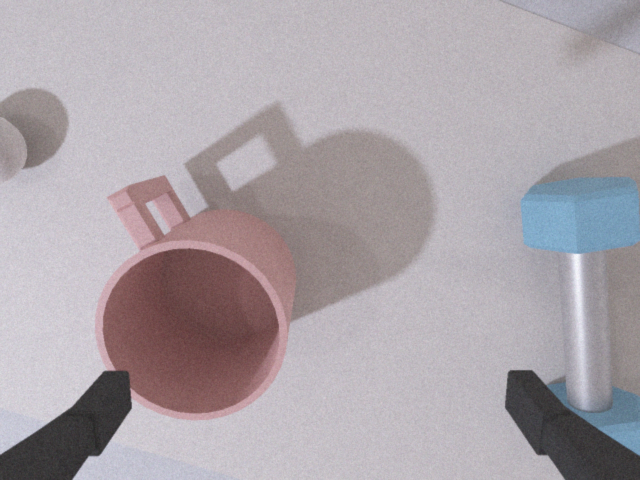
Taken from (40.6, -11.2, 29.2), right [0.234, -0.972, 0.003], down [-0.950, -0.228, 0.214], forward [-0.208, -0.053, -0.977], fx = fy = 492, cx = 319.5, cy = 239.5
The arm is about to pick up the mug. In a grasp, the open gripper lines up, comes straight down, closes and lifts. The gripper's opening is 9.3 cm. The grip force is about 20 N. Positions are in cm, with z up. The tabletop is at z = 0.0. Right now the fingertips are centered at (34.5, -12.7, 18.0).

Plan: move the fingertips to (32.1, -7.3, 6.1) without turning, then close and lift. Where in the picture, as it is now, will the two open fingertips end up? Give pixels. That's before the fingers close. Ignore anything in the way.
(106, 284) and (296, 284)

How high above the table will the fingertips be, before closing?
6.1 cm

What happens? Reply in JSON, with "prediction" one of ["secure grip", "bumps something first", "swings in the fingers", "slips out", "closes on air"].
{"prediction": "secure grip"}

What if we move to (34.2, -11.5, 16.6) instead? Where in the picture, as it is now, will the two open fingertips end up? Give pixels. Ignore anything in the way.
(107, 364) and (442, 363)

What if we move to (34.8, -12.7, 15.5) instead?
(164, 337) and (476, 337)

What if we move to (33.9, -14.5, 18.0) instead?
(199, 424) and (566, 423)

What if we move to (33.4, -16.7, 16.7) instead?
(284, 428) and (611, 427)

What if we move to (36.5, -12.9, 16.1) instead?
(177, 292) and (511, 291)

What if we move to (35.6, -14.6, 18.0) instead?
(218, 366) and (596, 365)

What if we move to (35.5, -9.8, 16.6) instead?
(50, 305) and (395, 304)
